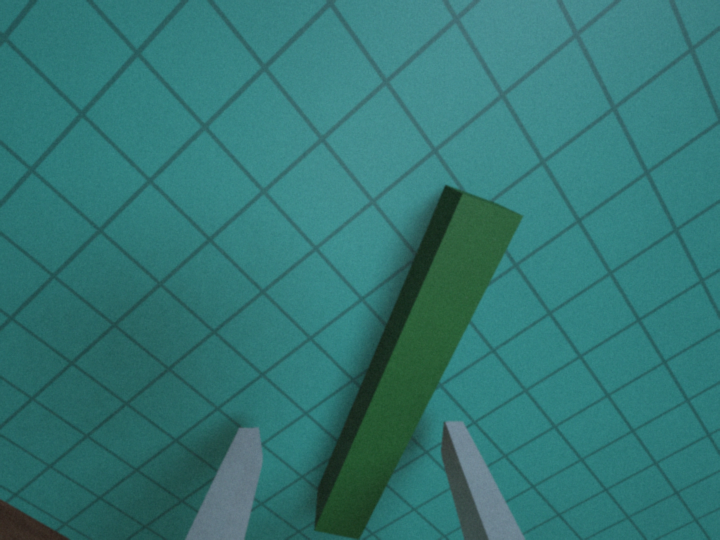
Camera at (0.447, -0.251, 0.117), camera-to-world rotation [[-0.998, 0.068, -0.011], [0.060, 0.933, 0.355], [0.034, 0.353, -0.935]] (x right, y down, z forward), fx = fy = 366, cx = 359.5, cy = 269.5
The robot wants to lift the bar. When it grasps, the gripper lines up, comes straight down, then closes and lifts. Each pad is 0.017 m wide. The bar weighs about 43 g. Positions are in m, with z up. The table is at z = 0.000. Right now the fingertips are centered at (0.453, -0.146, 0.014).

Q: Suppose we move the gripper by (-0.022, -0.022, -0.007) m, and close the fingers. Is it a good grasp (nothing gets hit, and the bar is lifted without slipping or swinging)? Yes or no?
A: Yes

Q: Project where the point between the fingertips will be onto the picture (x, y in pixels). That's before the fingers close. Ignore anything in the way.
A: (407, 372)

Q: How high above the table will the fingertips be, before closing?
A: 0.007 m

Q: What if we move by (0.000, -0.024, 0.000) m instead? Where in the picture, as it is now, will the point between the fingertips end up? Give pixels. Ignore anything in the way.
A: (347, 385)

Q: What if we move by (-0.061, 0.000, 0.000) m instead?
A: (518, 427)

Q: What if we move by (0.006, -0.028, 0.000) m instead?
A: (327, 376)
